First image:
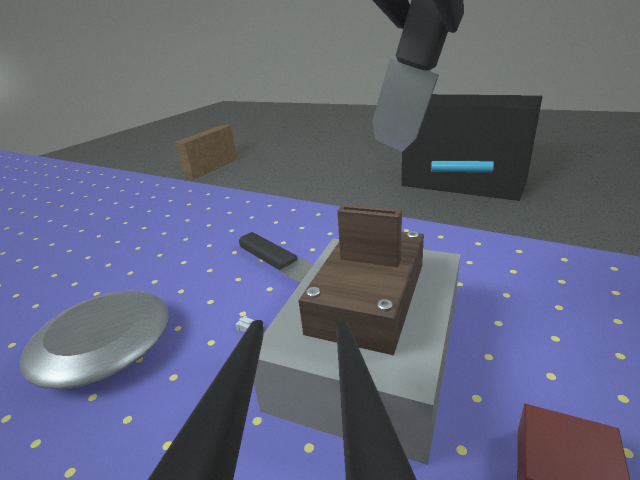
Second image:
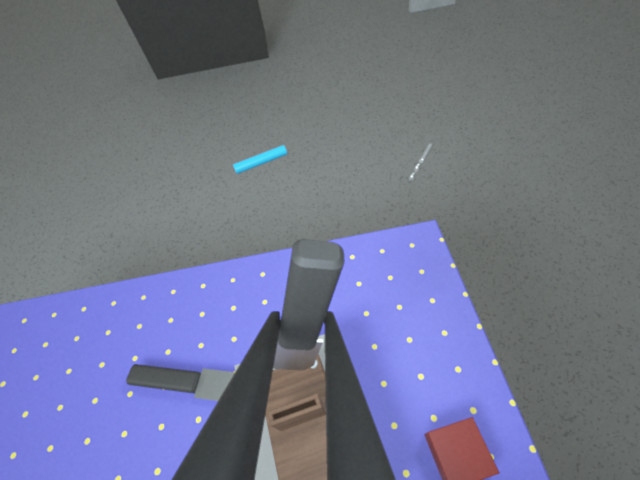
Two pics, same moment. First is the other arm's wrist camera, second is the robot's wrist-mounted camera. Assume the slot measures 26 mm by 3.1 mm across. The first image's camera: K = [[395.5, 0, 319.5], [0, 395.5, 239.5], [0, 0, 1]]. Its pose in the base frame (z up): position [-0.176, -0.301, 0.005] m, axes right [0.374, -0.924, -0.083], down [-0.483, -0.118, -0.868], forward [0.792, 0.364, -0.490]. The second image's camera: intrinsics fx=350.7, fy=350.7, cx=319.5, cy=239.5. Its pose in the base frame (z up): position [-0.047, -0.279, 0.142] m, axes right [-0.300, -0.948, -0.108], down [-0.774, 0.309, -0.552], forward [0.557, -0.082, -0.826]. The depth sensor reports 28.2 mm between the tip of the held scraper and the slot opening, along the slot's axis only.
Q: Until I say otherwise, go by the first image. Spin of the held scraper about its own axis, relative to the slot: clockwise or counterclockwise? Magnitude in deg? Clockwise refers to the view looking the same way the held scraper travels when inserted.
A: clockwise, 17°

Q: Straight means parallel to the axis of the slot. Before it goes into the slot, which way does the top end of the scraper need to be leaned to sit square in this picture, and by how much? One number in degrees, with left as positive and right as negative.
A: 17°

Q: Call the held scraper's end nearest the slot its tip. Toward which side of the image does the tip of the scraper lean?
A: Left

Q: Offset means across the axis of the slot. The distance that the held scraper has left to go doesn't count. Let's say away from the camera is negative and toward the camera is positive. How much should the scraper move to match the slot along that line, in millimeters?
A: +12.5 mm

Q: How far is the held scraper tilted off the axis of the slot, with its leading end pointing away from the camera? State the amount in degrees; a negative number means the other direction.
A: 2
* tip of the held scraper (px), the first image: (388, 145)
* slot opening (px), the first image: (369, 209)
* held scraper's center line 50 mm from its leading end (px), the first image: (425, 31)
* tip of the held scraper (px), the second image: (289, 369)
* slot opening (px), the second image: (294, 409)
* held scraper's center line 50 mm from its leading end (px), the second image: (300, 325)
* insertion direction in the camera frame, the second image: [0.11, 0.55, 0.83]
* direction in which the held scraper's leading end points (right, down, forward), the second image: [-0.16, 0.65, 0.74]
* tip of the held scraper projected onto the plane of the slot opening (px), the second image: (297, 380)
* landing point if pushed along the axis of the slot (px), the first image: (388, 199)

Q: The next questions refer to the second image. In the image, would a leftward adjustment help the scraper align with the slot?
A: Yes

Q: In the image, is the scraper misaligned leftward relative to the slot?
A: No
